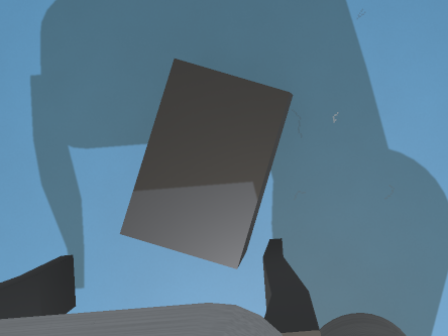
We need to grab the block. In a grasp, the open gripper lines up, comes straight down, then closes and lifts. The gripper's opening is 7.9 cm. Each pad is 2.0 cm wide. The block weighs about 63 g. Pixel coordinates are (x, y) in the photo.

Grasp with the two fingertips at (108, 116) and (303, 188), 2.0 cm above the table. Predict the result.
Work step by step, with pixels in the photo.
Way in: clear.
The fingers overlap it by 0.3 cm from their tips.
Width at the pads: 4.5 cm
Once gripped, the pads press on it head-on.
Weight: about 63 g
Center of mass: (212, 159), 0.4 cm horizontally from the middle of where it's gripped
The pads can hold that.
Answer: It's held firmly, and lifts cleanly.
